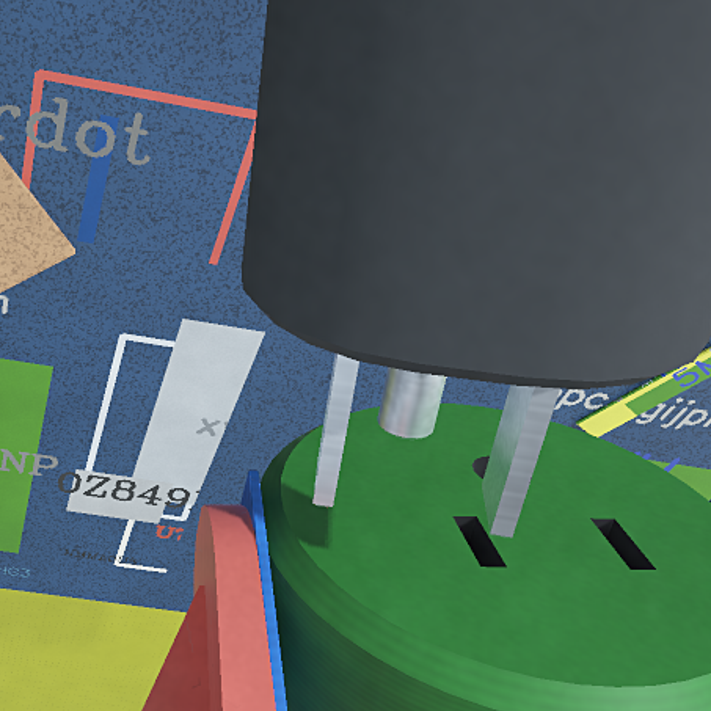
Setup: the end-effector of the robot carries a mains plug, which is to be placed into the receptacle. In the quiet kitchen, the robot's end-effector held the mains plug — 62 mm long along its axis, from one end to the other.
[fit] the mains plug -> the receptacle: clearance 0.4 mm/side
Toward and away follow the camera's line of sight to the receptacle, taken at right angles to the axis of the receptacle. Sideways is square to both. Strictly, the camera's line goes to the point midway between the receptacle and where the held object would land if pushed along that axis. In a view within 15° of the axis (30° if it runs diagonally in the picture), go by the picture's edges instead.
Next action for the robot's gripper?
Turn the mains plug 15° counterclockwise, as seen from its back end. Move the mains plug 10.2 mm right and 12.4 mm farther from the camera. Then guide it straight in.
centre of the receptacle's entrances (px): [526, 506]
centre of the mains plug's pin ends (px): [406, 464]
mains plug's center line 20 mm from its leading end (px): [459, 231]
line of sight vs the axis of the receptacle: 58°
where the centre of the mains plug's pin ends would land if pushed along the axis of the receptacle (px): [387, 546]
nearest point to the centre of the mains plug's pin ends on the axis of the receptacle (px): [552, 427]
